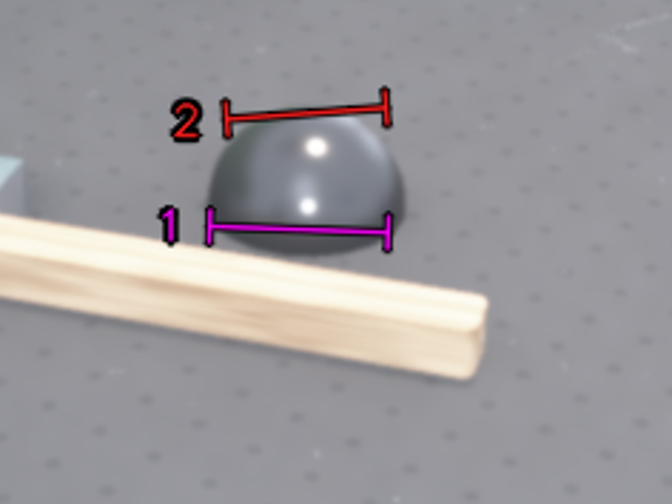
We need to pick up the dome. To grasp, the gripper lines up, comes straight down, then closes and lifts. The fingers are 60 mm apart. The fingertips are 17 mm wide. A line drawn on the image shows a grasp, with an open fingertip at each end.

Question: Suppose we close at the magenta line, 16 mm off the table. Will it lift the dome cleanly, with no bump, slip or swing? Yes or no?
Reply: No
